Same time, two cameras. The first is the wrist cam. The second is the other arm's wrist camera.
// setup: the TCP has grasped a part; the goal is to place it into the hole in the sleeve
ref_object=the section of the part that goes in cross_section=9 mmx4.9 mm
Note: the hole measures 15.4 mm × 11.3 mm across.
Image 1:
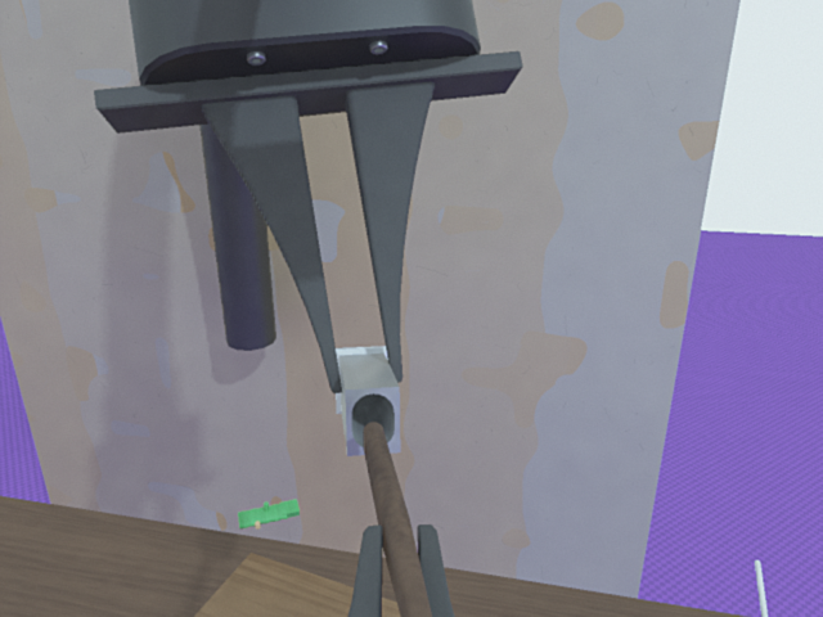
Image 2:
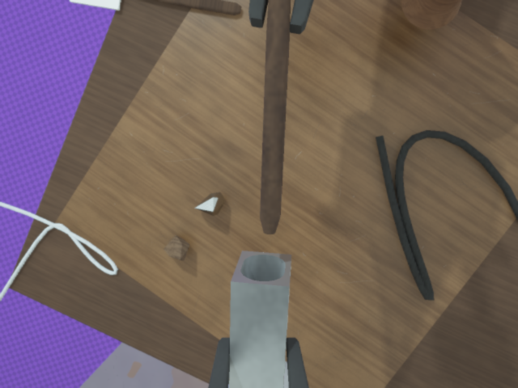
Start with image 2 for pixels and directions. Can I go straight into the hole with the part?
Yes. It's lined up and straight, so push it straight in.

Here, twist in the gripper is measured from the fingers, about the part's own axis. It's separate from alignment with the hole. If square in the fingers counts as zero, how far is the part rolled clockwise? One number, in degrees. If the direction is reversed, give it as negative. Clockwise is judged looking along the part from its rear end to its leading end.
0
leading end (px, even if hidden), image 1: [371, 433]
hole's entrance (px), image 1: [373, 421]
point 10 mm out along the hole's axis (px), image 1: [376, 435]
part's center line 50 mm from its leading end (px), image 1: [398, 544]
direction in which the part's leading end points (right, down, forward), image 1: [-0.15, -0.17, 0.97]
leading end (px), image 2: [269, 230]
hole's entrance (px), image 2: [263, 267]
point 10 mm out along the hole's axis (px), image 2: [264, 231]
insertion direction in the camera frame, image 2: [-0.03, 0.96, 0.27]
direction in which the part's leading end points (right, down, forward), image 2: [-0.03, 0.96, 0.27]
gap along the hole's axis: 10.7 mm
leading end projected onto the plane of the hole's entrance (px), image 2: [268, 269]
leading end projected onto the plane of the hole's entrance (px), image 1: [368, 418]
